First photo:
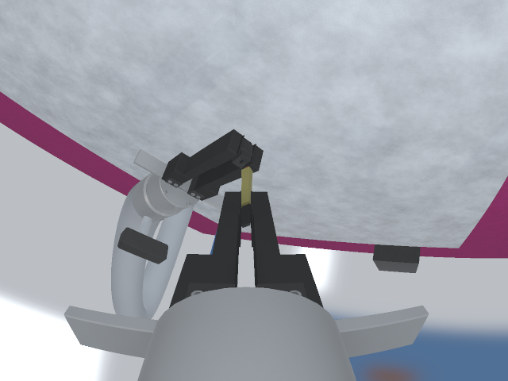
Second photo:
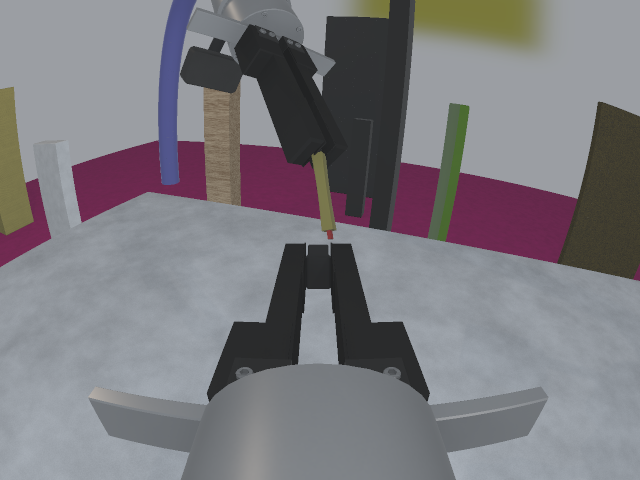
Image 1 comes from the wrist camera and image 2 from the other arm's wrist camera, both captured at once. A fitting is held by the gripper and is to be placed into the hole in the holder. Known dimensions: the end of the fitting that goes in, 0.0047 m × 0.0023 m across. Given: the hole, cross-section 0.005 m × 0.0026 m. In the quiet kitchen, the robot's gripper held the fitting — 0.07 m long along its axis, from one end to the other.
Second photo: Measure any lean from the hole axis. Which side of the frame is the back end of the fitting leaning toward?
Left
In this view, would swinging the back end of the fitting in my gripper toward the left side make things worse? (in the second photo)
Yes
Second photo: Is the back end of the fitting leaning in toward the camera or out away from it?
away
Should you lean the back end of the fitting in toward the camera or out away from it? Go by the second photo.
toward
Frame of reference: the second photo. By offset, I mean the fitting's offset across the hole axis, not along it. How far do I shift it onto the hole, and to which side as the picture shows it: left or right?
6.8 mm to the left
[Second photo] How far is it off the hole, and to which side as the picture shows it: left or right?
6.8 mm to the right
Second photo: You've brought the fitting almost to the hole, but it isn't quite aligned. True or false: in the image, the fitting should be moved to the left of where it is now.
True
